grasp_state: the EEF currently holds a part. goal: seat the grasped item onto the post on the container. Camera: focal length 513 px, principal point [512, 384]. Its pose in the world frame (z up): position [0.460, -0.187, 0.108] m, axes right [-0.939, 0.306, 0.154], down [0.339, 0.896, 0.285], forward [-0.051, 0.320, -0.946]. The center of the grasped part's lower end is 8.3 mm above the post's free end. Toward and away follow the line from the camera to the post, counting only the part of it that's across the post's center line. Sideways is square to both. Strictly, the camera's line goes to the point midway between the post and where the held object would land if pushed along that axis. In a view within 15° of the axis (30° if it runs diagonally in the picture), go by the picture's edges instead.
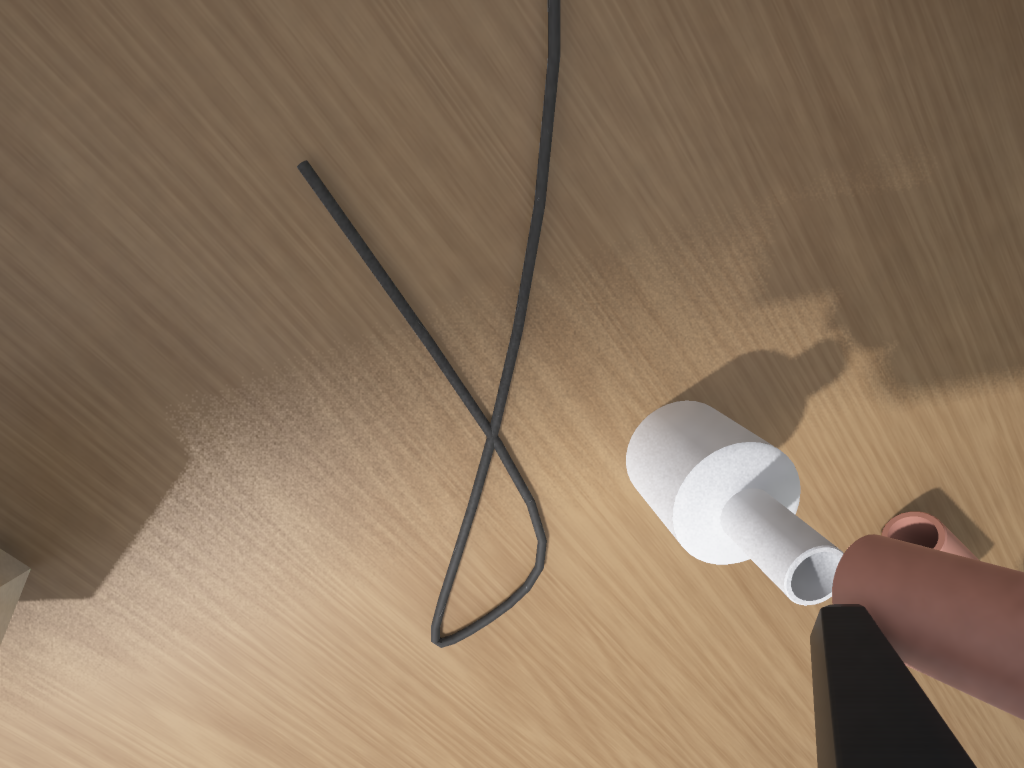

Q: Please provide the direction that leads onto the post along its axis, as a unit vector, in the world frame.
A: [0.00, 0.00, -1.00]

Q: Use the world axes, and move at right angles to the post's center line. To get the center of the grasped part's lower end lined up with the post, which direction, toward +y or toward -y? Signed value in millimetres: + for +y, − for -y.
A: 4

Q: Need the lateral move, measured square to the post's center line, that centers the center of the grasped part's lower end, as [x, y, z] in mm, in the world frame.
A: [1.8, 4.0, 0.0]

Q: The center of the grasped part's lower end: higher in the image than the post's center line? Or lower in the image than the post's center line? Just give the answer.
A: higher

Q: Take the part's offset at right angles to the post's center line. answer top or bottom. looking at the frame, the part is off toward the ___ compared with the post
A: top

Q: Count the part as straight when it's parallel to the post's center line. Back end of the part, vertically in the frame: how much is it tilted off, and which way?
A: 21°, up

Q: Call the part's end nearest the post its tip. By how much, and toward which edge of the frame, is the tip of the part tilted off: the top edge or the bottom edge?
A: 21° toward the bottom edge

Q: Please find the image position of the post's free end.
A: [817, 576]

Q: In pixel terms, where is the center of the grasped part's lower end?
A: [867, 587]

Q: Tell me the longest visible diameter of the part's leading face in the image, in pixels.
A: 109 px

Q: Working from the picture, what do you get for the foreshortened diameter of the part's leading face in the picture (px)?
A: 71 px

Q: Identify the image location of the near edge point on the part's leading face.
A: [837, 561]

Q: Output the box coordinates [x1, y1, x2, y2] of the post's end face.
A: [785, 546, 849, 606]

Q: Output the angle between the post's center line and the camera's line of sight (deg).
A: 52°

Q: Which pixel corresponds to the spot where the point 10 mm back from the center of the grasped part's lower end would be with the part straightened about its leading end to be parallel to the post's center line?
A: [933, 641]

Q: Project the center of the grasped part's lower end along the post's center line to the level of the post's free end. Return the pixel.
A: [825, 552]
